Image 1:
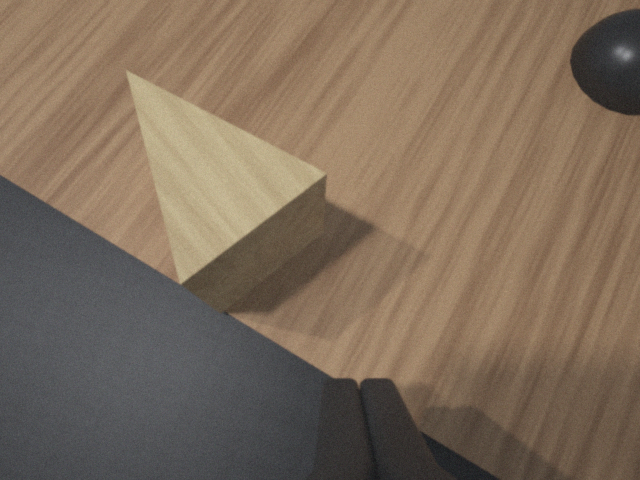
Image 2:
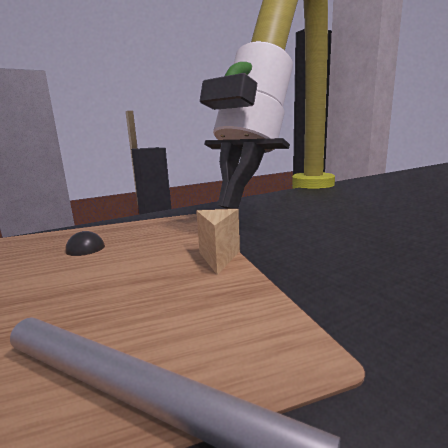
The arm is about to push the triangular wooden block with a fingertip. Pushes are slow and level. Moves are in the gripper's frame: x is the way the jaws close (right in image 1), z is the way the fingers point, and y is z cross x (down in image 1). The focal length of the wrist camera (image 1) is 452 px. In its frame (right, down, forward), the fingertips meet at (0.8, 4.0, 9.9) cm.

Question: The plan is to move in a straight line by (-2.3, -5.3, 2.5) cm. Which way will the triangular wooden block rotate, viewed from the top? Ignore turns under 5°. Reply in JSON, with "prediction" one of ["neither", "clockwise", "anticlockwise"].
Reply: {"prediction": "anticlockwise"}

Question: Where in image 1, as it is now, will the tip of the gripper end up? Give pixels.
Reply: (265, 175)

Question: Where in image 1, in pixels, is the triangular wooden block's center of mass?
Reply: (227, 205)

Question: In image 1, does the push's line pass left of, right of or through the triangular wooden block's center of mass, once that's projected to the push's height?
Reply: Right of it

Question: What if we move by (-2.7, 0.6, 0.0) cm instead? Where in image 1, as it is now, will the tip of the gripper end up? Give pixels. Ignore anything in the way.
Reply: (232, 445)
